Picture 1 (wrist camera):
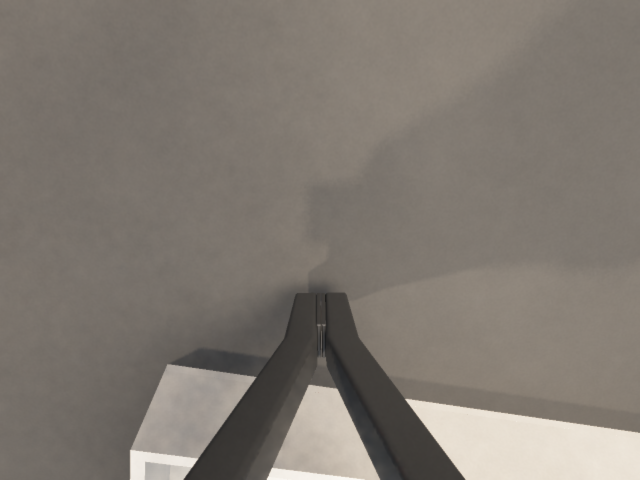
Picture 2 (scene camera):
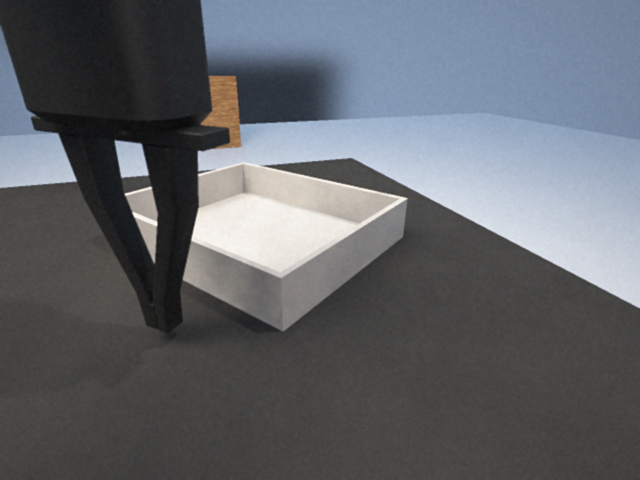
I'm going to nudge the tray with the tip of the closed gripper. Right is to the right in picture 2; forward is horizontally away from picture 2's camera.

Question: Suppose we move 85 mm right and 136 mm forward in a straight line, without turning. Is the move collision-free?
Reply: No.
